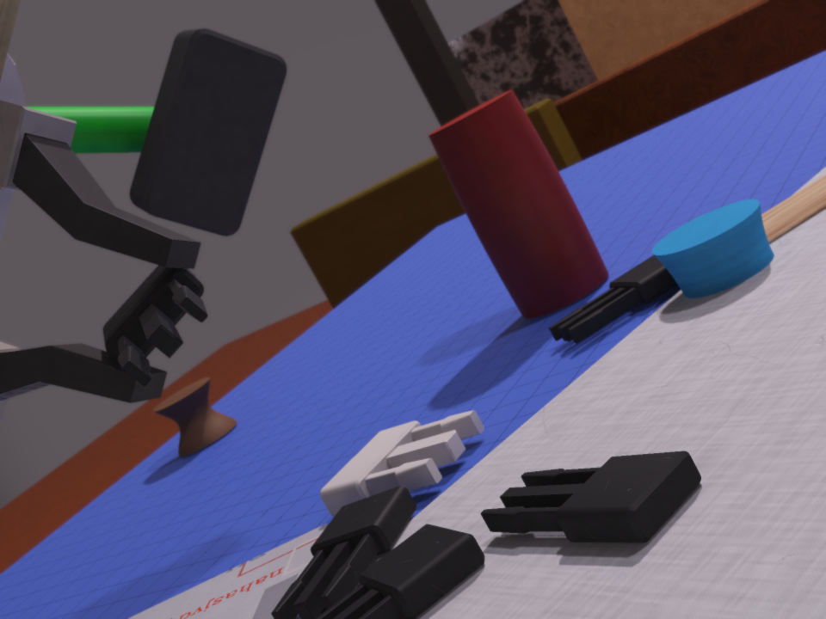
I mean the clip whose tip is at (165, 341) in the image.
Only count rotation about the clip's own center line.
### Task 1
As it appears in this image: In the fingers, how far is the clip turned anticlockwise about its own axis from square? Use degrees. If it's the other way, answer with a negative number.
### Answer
-27
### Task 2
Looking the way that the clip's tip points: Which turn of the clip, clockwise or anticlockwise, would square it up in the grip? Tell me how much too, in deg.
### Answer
27 deg clockwise
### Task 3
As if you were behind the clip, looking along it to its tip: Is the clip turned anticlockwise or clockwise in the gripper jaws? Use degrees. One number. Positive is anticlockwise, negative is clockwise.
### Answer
27
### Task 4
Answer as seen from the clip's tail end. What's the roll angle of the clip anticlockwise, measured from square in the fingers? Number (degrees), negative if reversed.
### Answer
27
